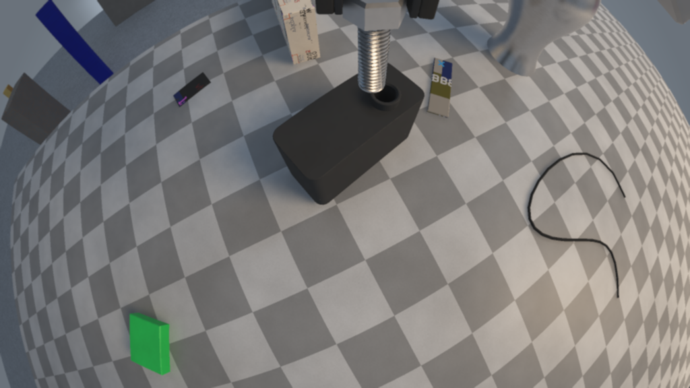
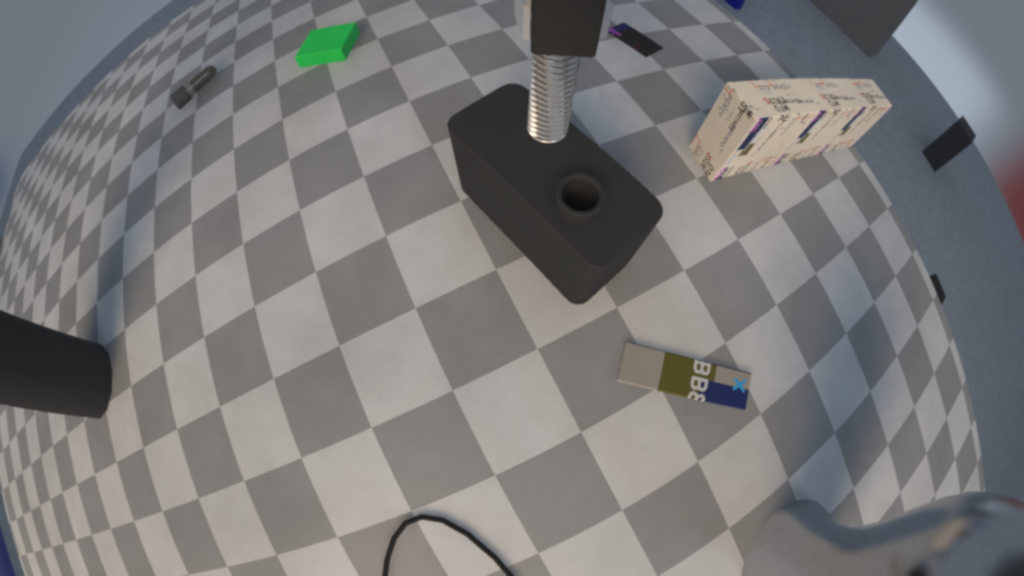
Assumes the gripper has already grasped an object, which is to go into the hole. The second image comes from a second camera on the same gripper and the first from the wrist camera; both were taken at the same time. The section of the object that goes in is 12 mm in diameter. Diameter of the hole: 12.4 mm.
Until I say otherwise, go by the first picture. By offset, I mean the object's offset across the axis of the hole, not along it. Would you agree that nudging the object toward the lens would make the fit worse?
Yes
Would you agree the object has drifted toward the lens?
Yes
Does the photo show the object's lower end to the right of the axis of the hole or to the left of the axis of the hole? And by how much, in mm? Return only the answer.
7.3 mm left
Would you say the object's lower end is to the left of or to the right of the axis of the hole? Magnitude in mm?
7.3 mm left
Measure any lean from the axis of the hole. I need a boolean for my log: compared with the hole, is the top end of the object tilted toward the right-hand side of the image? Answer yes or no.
no
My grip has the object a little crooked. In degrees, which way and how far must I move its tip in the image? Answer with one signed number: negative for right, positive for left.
2.3°
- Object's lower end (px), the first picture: (371, 83)
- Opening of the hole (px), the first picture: (385, 92)
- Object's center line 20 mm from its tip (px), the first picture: (373, 49)
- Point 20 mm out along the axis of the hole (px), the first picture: (390, 66)
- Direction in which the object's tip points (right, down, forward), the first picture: [0.04, 0.30, 0.95]
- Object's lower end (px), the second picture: (547, 129)
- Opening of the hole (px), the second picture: (580, 193)
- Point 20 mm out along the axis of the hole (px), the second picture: (591, 157)
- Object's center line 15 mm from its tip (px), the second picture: (551, 91)
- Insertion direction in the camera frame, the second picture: [0.00, 0.29, 0.96]
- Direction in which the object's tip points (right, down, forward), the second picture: [-0.01, 0.33, 0.95]
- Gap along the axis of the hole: 20.4 mm
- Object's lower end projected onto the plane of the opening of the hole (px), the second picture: (542, 168)
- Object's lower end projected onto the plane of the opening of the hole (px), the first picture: (368, 110)
